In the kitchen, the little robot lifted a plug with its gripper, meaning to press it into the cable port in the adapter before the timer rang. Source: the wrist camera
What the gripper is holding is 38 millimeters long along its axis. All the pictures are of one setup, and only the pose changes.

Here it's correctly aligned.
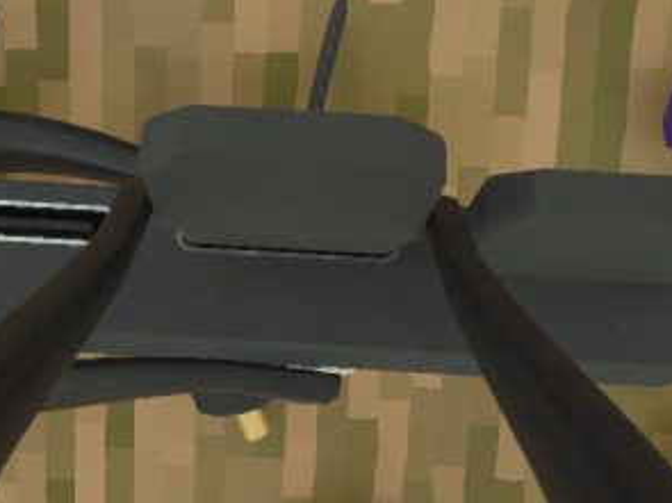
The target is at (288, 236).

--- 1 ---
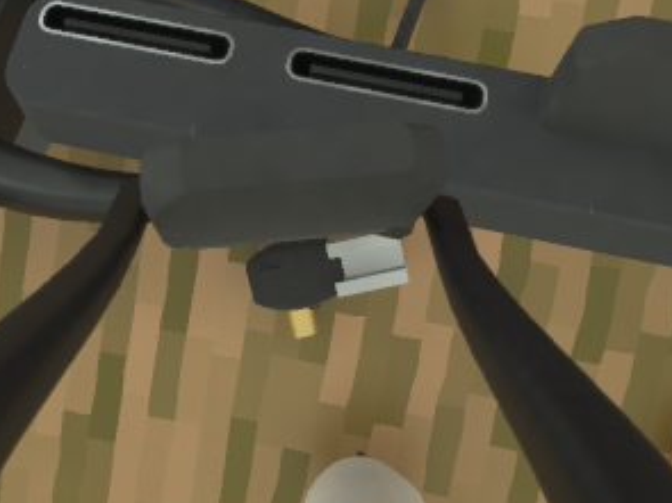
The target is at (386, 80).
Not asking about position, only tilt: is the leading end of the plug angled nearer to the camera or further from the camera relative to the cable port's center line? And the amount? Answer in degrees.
7° further
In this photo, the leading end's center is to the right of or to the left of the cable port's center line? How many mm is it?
12 mm left
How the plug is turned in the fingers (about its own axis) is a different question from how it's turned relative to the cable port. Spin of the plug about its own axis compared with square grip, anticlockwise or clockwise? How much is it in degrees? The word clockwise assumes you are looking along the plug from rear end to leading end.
9° anticlockwise
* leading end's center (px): (286, 226)
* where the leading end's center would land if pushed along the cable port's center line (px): (286, 232)

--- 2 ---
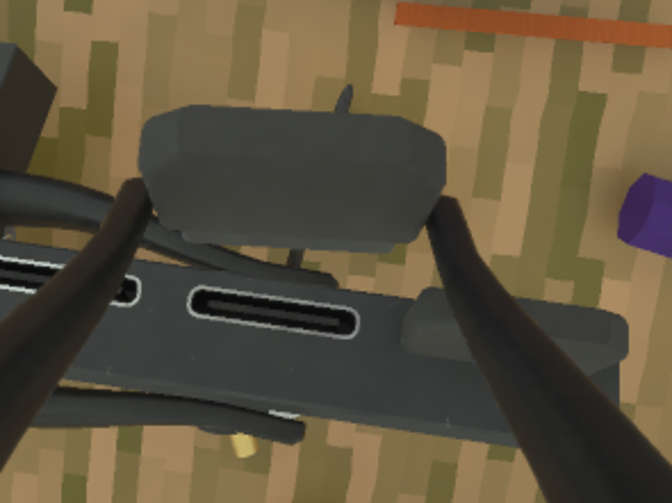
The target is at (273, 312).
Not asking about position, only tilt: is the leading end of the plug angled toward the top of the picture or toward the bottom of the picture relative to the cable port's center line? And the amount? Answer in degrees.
0°
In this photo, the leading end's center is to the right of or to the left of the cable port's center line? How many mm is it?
2 mm right
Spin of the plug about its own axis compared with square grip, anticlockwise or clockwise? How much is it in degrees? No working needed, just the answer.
0°
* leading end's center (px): (288, 234)
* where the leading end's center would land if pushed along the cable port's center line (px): (284, 298)

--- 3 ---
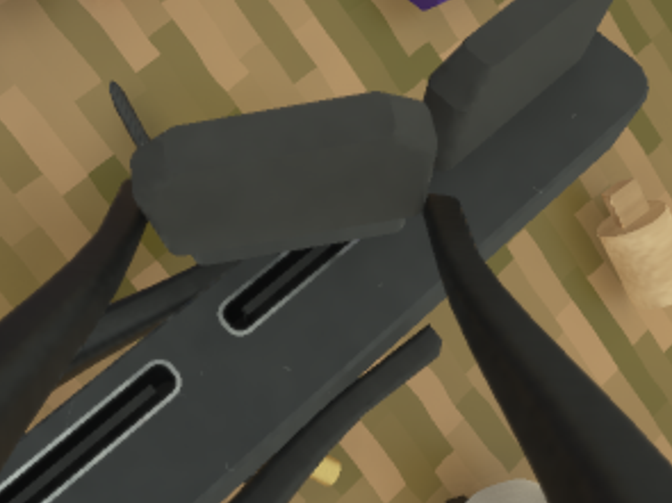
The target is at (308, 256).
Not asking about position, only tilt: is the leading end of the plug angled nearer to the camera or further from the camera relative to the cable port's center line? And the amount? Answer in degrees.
4° further
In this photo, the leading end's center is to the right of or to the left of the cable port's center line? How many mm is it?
2 mm left
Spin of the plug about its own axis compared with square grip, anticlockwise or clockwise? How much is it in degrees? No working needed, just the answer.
12° anticlockwise
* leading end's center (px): (297, 235)
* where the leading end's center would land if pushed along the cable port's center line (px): (297, 245)

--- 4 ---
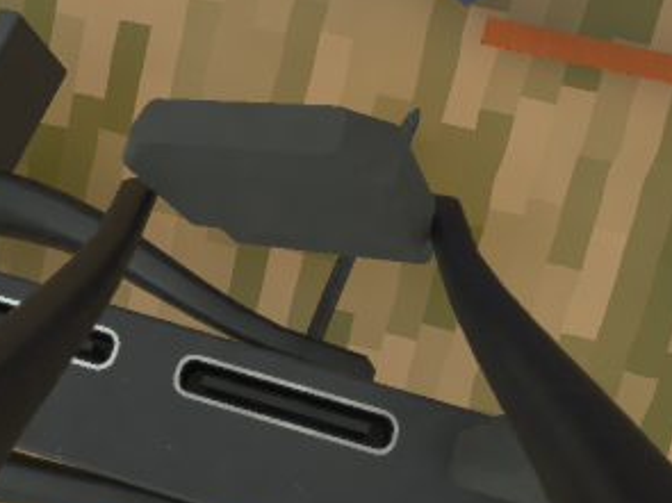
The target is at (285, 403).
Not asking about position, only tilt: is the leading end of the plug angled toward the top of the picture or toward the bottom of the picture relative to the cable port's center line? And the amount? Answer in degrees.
5° down
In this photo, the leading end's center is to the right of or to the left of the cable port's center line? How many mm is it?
7 mm right
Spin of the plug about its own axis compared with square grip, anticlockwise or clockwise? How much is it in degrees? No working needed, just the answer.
11° clockwise
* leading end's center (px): (328, 239)
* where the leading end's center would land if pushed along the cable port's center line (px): (326, 252)

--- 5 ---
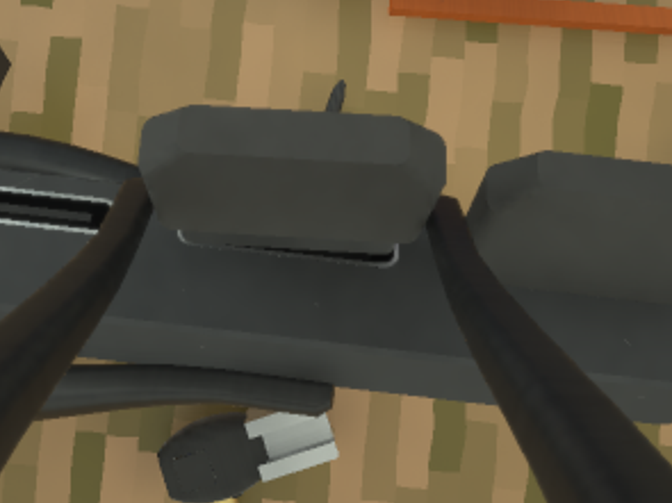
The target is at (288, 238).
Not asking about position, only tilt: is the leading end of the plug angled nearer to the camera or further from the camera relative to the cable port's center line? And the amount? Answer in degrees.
13° further
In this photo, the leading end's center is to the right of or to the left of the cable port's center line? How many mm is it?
0 mm
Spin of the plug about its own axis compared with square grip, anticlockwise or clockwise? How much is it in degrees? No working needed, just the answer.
0°
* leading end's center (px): (288, 234)
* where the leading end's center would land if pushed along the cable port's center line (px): (287, 238)
